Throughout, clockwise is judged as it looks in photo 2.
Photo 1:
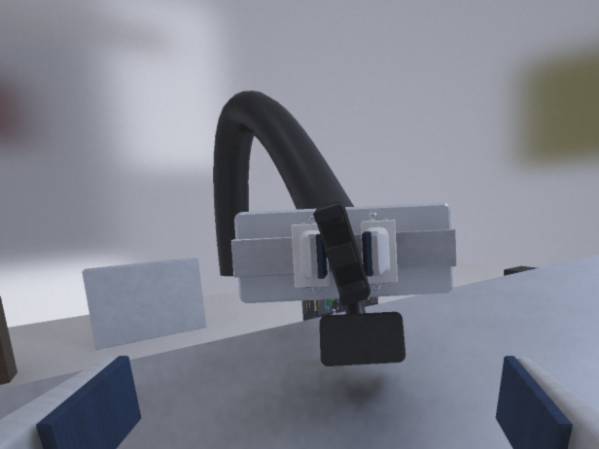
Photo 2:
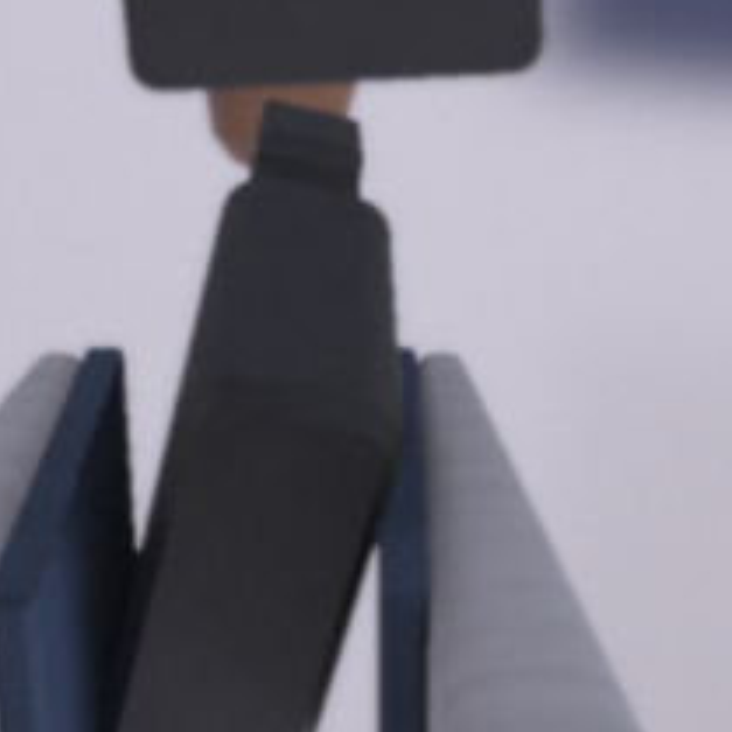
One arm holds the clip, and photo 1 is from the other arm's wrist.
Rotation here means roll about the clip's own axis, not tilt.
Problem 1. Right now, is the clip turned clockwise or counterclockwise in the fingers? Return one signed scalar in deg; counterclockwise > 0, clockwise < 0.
-14
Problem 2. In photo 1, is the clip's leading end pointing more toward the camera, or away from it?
Toward
